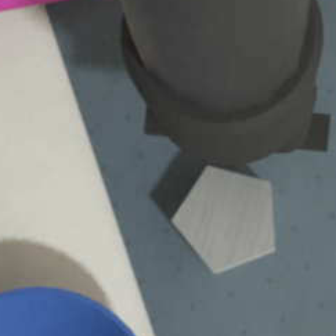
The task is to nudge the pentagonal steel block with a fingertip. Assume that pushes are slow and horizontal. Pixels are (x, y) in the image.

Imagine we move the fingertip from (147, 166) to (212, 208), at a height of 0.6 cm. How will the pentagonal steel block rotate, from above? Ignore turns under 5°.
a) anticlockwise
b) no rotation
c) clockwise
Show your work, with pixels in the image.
In the image, it goes mostly right.
The center of mass is at (228, 220).
The push's line passes through the center of mass.
Pushing right, through the center of mass, slides it with almost no turn.
Answer: b
